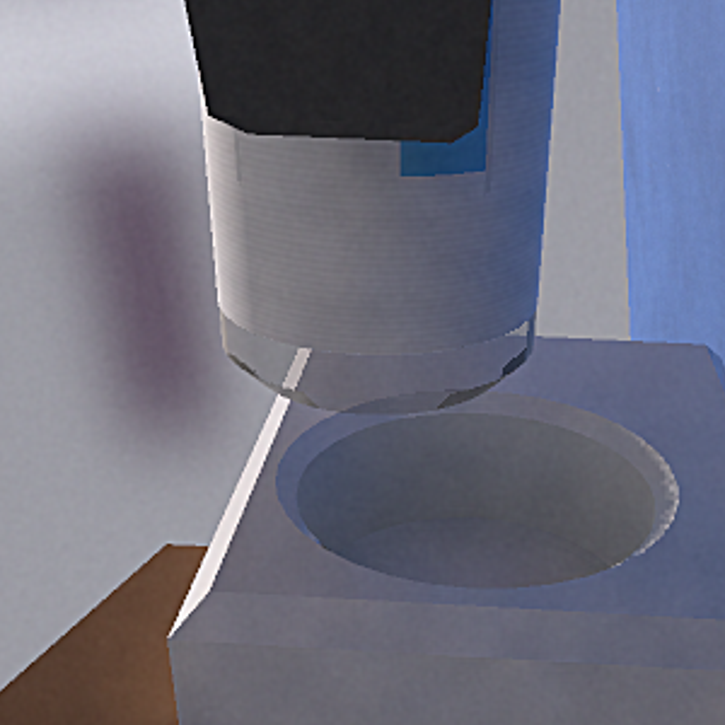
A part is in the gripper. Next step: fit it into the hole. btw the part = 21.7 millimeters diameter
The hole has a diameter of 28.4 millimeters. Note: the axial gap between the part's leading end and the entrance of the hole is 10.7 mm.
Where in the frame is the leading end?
[379, 360]

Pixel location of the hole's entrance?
[476, 473]

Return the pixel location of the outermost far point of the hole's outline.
[472, 397]

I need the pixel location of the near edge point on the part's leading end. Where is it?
[372, 414]

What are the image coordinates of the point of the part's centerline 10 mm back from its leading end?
[378, 219]

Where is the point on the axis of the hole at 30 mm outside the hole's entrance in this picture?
[497, 64]

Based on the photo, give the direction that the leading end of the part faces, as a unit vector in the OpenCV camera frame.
[-0.03, 0.85, 0.52]

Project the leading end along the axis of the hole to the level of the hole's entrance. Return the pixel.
[380, 490]

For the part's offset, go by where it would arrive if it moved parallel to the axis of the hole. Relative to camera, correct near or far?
Far

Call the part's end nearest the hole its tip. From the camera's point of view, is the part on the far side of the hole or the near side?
The near side
